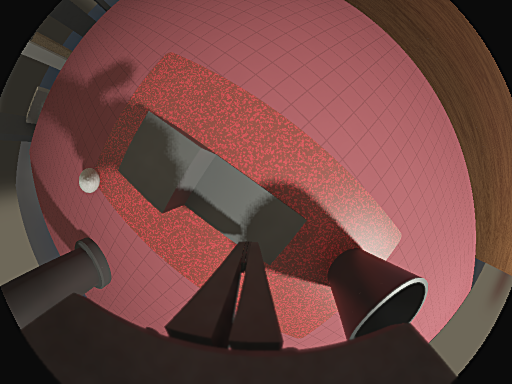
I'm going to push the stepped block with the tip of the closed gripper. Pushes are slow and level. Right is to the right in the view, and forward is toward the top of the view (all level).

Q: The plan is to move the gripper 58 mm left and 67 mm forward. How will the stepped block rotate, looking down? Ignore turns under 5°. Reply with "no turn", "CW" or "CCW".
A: no turn

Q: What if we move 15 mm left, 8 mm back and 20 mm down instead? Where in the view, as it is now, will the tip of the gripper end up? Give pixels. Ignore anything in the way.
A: (234, 244)

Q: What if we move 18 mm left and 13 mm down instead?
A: (230, 239)

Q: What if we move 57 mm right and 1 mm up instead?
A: (315, 244)

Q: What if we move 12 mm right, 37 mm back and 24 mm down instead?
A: (262, 268)

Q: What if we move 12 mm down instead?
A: (249, 240)
